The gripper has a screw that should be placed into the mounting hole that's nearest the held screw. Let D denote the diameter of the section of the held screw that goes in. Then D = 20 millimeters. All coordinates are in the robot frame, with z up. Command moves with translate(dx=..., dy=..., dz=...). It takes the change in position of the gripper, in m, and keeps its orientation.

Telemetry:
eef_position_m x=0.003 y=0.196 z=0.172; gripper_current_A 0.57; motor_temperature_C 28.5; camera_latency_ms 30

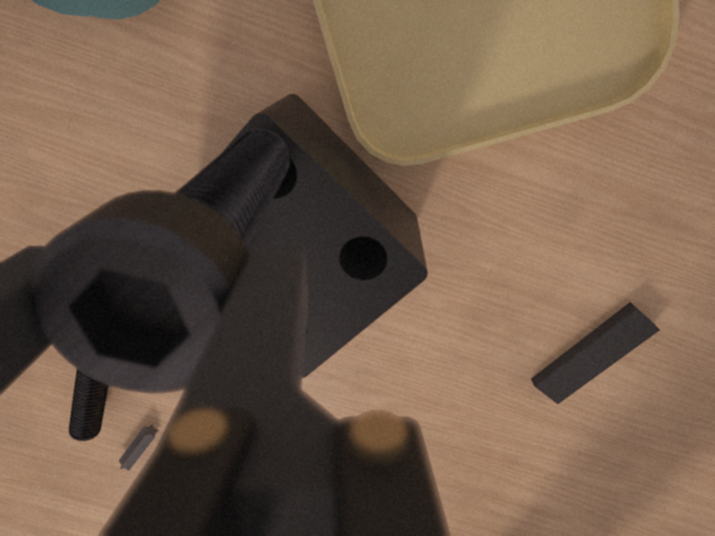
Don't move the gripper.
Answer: translate(dx=0.000, dy=0.000, dz=0.000)
